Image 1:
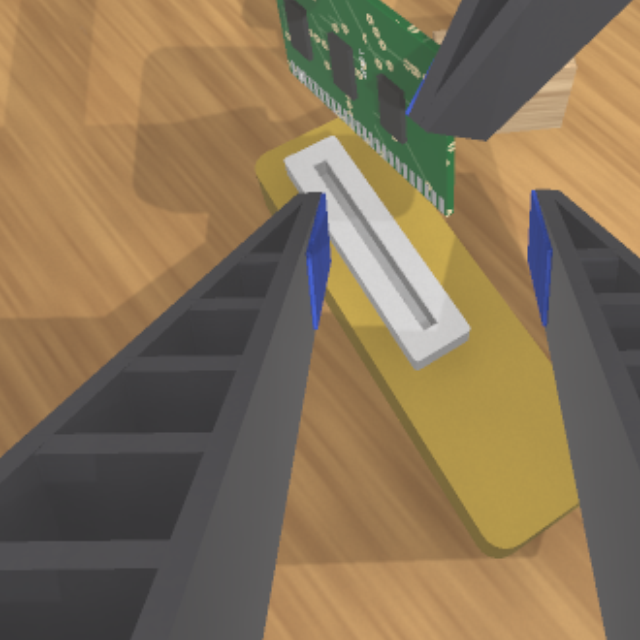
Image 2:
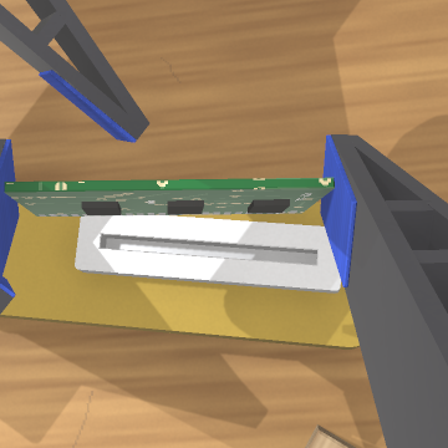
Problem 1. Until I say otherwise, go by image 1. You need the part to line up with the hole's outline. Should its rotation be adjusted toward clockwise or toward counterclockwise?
It should be adjusted toward clockwise.
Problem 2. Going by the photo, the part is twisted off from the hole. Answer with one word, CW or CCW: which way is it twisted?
CCW
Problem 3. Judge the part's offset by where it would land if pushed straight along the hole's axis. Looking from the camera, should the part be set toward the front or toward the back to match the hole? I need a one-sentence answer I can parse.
It should be set toward the back.
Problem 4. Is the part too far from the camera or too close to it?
Too close to the camera, by 2.0 mm.
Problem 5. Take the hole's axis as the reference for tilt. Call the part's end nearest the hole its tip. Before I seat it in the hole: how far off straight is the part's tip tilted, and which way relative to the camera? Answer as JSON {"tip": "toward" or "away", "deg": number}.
{"tip": "toward", "deg": 10}
